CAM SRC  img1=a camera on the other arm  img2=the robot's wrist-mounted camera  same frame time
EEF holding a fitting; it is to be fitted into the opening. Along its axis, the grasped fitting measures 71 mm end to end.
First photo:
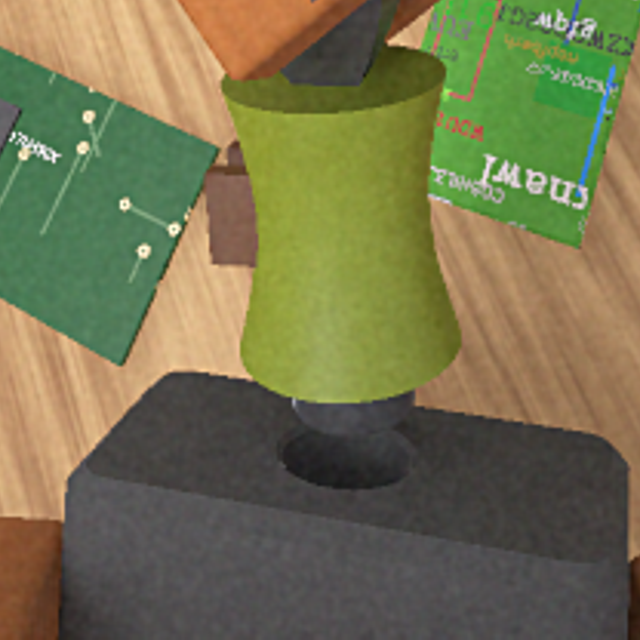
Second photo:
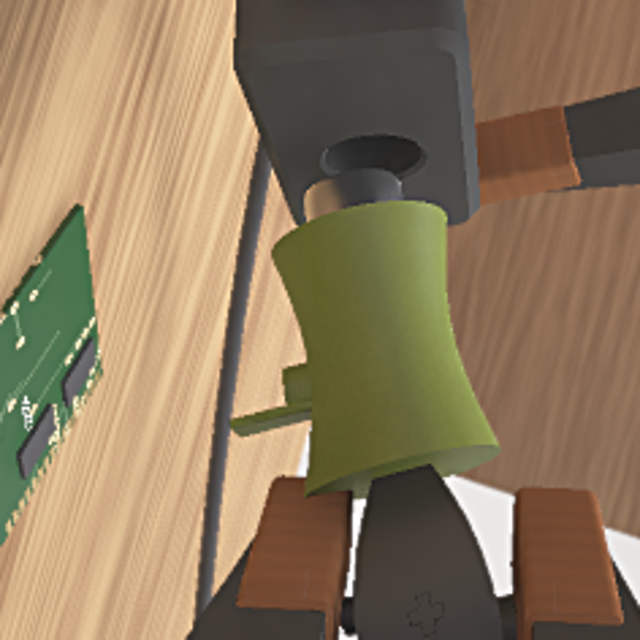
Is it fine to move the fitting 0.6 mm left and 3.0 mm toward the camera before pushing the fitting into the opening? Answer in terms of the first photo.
No. Swing the fitting's tail end 6.2 deg right and 6.9 deg away from the camera, pivoting on its tip. Then make that move, and slide it straight in.
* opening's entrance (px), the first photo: (346, 452)
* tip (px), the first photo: (354, 401)
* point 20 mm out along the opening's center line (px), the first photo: (356, 244)
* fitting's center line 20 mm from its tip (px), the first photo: (342, 207)
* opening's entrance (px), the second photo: (373, 160)
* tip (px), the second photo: (351, 188)
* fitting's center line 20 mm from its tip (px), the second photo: (380, 349)
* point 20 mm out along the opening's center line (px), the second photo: (380, 316)
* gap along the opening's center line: 3.5 mm
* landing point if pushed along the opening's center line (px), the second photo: (350, 163)
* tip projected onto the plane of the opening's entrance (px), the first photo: (353, 437)
